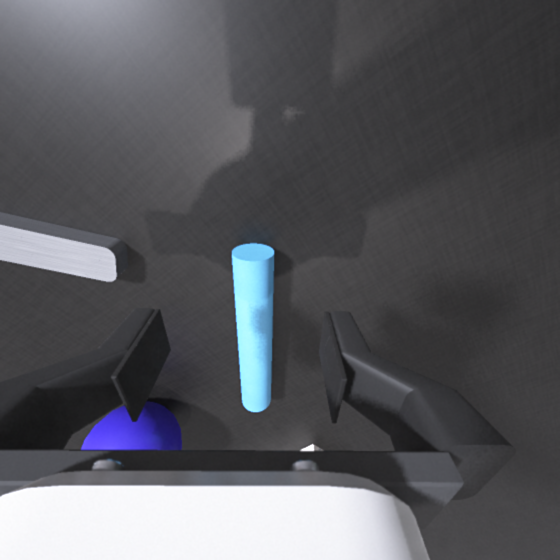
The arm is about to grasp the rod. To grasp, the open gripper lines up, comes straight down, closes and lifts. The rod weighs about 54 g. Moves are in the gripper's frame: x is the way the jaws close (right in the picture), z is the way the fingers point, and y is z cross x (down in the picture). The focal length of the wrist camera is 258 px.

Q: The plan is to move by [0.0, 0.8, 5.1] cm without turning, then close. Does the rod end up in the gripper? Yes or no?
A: No

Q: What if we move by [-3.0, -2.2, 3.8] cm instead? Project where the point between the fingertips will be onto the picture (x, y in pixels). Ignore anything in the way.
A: [184, 236]

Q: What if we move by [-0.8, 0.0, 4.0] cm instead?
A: [236, 277]

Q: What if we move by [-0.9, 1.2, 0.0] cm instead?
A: [223, 353]

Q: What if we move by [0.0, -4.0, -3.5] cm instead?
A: [212, 295]

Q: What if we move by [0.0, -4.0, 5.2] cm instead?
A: [252, 190]

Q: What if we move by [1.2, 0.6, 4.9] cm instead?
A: [276, 279]

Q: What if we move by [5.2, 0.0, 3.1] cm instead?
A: [360, 288]

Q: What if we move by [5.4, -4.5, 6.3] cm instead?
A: [363, 178]
